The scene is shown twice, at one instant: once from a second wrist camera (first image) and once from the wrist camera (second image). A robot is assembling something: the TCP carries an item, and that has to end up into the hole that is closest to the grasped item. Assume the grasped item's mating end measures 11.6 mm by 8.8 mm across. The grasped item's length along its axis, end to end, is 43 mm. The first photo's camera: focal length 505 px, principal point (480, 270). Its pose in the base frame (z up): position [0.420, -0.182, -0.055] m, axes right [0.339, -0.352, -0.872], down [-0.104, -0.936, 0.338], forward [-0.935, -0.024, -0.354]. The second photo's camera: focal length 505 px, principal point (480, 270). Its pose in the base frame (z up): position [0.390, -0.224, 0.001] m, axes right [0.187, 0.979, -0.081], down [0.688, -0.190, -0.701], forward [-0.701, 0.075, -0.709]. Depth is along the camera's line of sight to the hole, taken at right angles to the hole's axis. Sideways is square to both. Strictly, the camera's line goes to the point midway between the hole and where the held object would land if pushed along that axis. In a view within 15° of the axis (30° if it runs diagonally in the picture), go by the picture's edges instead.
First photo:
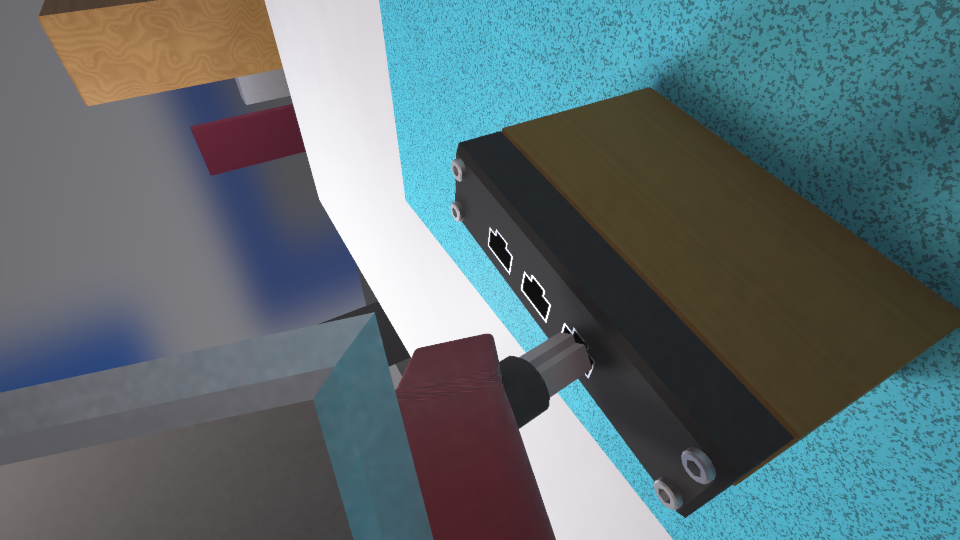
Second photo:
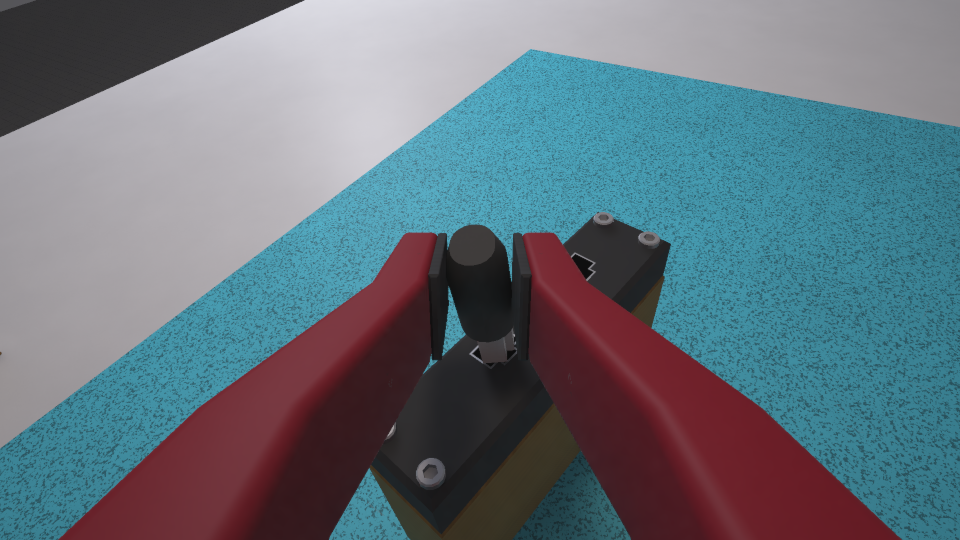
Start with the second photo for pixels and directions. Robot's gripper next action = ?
Swing the item's back end 3.4° to the right and 6.5° further from the camera, pivoting on its tip. Twist it 42.1° clockwise, as seen from its back end. Then guide it straight in.
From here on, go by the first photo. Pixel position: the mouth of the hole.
(576, 350)
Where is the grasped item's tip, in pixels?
(573, 352)
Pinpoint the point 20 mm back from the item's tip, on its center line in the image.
(511, 392)
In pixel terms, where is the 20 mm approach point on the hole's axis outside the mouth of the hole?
(509, 383)
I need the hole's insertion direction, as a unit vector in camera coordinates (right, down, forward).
[0.87, -0.34, 0.35]
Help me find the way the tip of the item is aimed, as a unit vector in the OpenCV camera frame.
[0.80, -0.39, 0.45]
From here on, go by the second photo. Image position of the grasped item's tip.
(494, 344)
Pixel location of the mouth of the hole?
(495, 346)
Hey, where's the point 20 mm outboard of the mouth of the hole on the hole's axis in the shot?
(490, 299)
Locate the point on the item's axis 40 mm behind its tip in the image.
(474, 252)
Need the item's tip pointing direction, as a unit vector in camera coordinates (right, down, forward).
[0.13, 0.61, 0.78]
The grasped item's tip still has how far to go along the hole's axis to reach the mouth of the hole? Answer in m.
0.001 m
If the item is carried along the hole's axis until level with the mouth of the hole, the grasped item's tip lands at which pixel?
(494, 346)
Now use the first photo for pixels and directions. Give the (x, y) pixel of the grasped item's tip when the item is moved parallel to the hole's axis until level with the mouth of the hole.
(576, 350)
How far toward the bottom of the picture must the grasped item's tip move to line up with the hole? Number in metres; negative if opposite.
0.000
